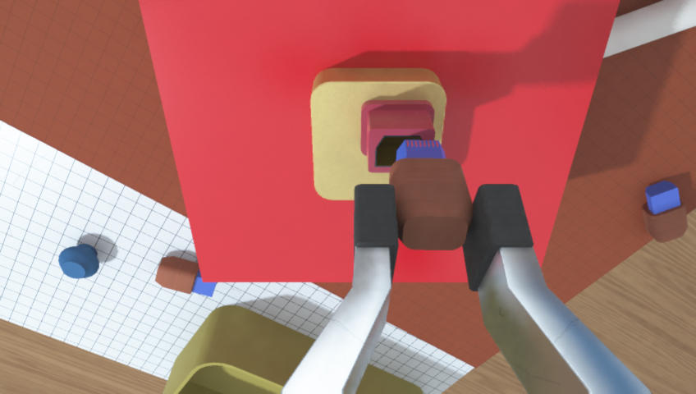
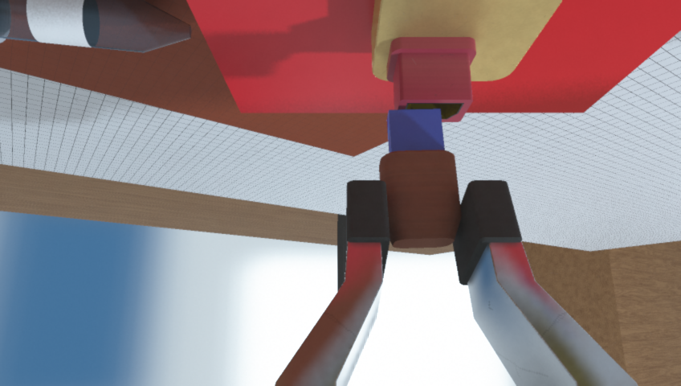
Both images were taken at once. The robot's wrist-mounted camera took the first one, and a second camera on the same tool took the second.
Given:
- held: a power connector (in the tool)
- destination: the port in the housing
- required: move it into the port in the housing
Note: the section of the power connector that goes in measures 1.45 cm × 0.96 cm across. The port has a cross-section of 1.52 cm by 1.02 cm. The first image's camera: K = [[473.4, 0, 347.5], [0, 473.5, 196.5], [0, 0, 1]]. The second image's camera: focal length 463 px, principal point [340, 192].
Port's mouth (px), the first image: [400, 151]
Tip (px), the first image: [420, 153]
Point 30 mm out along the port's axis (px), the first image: [411, 205]
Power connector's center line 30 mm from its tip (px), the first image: [431, 214]
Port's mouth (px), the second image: [431, 111]
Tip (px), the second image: [412, 117]
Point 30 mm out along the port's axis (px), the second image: [437, 212]
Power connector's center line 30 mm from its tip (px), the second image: [420, 216]
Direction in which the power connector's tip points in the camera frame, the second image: [-0.03, -0.94, 0.33]
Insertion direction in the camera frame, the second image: [0.00, -0.96, 0.26]
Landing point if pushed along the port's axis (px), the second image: [411, 111]
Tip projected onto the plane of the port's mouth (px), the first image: [419, 150]

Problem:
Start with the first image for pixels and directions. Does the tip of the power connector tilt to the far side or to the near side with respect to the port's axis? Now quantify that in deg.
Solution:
Near side, 3 degrees

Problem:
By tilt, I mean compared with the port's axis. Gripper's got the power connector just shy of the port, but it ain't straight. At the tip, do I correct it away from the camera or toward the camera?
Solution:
Away

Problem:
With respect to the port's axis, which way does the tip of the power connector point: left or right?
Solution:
Right

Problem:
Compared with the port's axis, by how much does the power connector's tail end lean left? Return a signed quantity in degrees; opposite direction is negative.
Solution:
3
